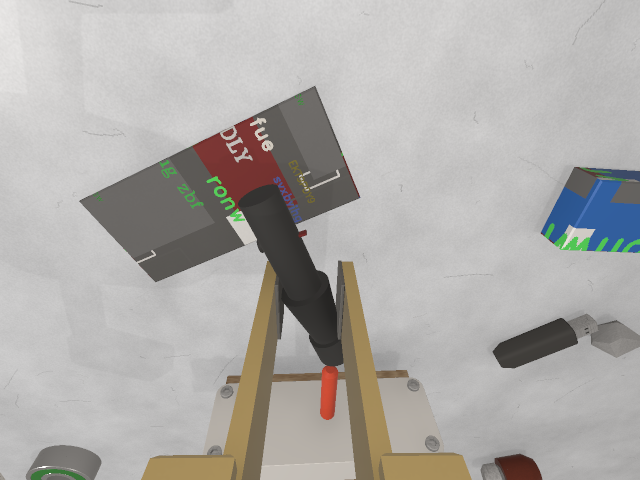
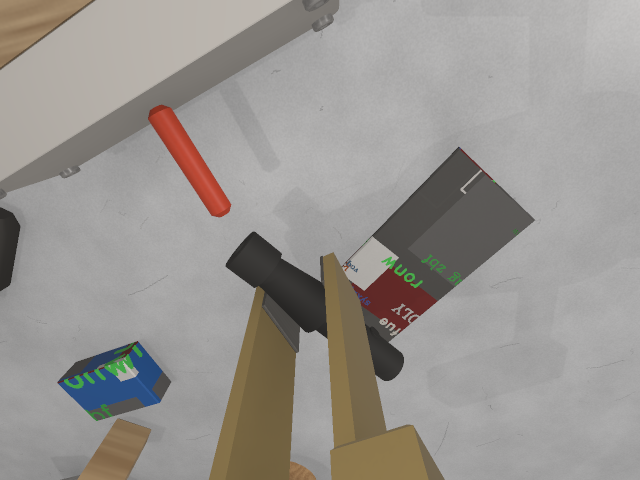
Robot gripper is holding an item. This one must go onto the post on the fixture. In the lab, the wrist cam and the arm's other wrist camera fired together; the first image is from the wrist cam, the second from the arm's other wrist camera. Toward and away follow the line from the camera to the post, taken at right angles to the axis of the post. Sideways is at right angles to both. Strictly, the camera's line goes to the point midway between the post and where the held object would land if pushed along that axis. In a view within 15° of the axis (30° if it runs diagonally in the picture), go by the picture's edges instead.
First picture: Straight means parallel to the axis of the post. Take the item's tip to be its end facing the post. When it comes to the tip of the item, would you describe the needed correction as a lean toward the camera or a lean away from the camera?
Toward
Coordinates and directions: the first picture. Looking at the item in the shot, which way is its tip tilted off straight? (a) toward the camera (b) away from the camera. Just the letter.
b
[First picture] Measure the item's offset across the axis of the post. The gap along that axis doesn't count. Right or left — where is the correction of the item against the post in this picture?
Left
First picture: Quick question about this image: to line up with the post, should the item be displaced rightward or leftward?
It should be displaced leftward.
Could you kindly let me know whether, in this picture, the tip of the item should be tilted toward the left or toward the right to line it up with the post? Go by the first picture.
The tip should be tilted toward the left.
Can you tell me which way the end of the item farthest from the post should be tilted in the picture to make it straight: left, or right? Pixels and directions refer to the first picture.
Right
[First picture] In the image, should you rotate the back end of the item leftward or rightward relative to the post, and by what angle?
Rightward, 21°
